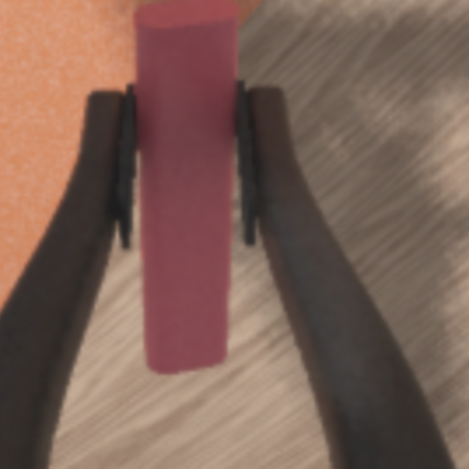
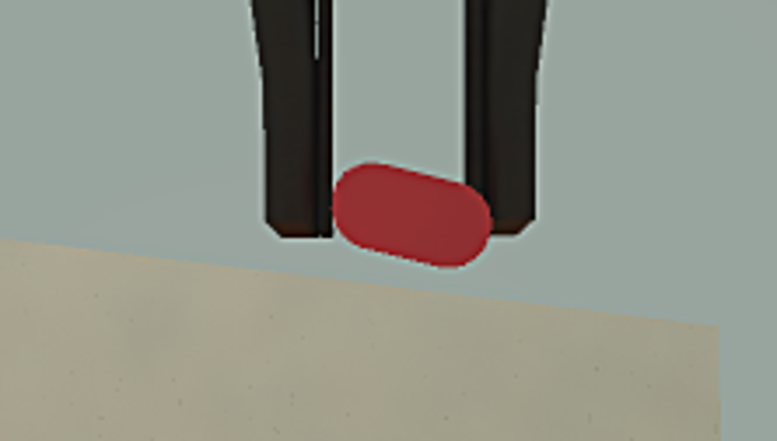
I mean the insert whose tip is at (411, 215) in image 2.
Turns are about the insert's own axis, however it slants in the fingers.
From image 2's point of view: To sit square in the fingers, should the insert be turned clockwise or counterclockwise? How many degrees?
14.5° counterclockwise
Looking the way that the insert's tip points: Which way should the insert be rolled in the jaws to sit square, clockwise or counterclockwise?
Clockwise
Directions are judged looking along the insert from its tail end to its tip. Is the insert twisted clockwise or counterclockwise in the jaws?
Counterclockwise
